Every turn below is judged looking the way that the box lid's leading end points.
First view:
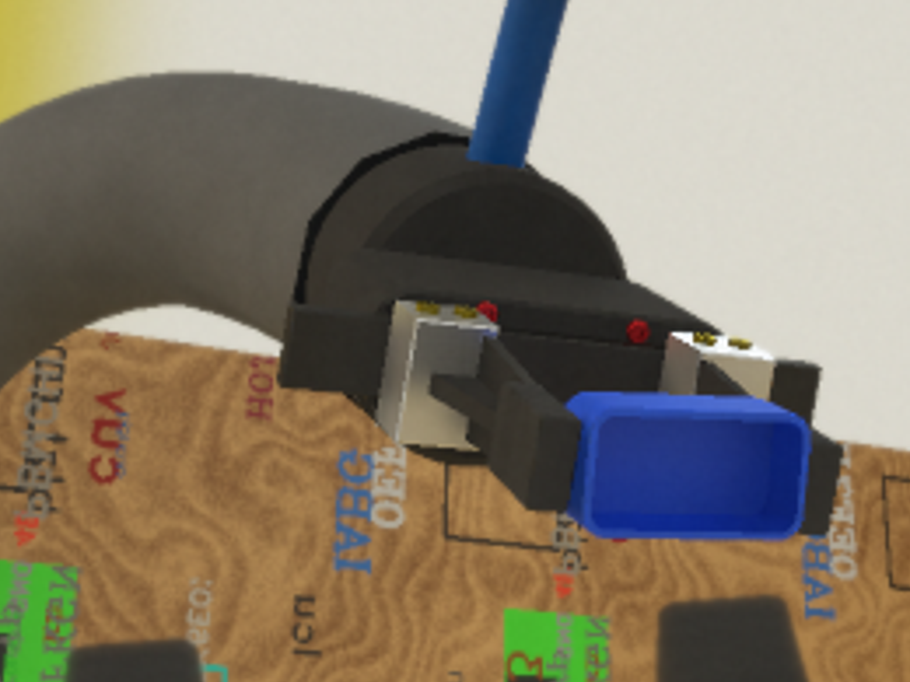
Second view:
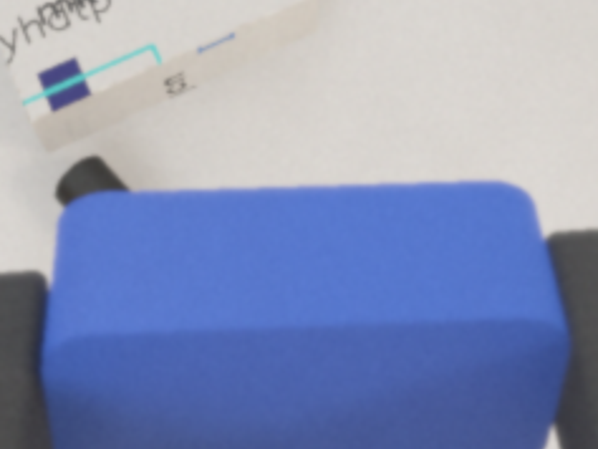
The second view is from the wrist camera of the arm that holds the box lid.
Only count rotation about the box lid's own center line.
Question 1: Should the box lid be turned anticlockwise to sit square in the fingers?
Yes
